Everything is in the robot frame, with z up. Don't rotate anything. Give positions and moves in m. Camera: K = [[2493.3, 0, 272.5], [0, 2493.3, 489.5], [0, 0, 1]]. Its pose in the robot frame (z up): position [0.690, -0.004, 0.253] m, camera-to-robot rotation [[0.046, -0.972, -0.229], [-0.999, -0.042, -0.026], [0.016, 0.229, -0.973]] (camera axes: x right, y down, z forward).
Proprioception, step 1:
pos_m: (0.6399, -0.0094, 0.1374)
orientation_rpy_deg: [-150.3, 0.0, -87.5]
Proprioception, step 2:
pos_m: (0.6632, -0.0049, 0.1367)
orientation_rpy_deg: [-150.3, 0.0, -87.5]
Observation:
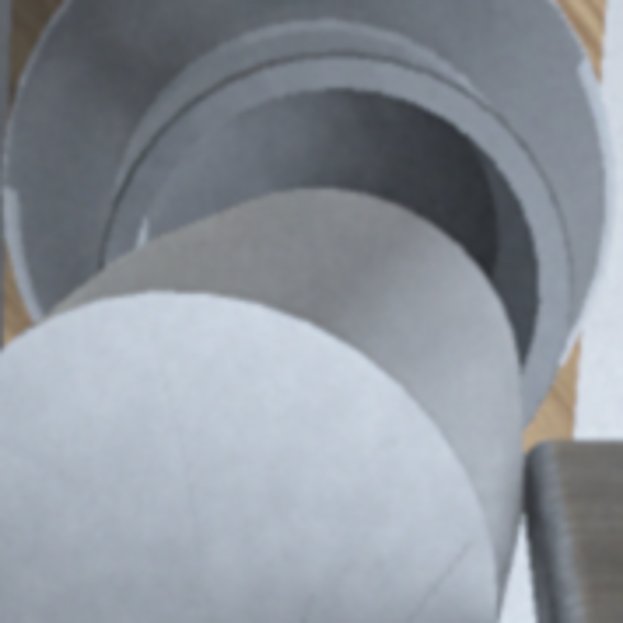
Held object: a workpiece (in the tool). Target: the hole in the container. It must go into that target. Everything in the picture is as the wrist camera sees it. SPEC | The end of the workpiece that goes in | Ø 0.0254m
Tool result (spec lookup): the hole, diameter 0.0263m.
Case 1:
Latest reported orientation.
[-150.3, 0.0, -87.5]
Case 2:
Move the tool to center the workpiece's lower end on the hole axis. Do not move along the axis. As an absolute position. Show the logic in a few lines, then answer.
Now at (0.6632, -0.0049, 0.1367)
Move by (0.0003, -0.0015, 0.0000)
x: 0.6632 + 0.0003 = 0.6635
y: -0.0049 - 0.0015 = -0.0064
z: 0.1367 + 0.0000 = 0.1367
So: (0.6635, -0.0064, 0.1367)
